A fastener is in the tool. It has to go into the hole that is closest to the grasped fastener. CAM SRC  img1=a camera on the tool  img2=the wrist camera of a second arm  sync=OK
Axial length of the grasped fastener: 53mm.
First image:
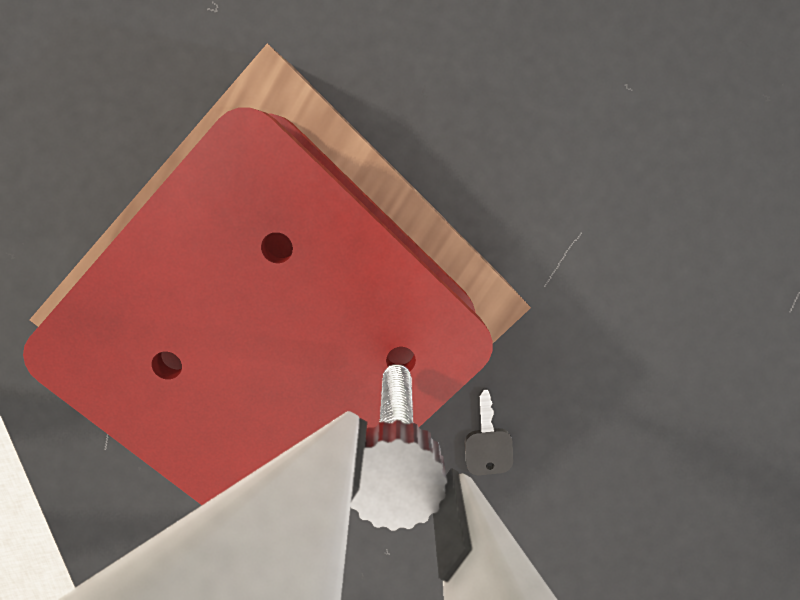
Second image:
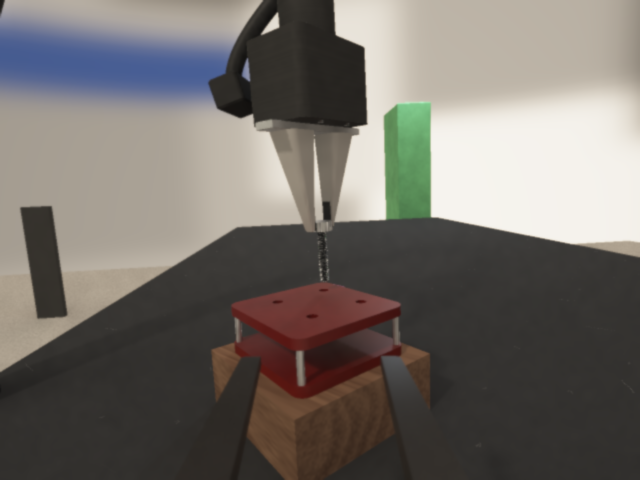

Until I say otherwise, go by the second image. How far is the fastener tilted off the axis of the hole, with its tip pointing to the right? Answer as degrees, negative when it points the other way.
1
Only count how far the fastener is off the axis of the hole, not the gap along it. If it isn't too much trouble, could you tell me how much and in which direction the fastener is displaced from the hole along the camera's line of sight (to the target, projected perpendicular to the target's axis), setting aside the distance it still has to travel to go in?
2 mm toward the camera
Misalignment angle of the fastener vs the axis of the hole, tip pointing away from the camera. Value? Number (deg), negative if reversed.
2
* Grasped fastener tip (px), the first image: (397, 377)
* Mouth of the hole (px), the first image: (400, 360)
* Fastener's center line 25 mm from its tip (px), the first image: (396, 418)
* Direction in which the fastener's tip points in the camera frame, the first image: [0.00, -0.25, 0.97]
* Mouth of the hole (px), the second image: (323, 290)
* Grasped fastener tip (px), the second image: (324, 280)
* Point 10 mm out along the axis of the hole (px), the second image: (323, 279)
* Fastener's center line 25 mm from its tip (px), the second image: (322, 252)
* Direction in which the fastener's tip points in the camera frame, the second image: [0.06, 0.98, 0.17]
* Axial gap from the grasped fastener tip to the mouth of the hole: 9 mm
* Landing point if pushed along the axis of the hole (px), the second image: (325, 290)
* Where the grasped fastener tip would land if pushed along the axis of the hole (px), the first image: (396, 364)
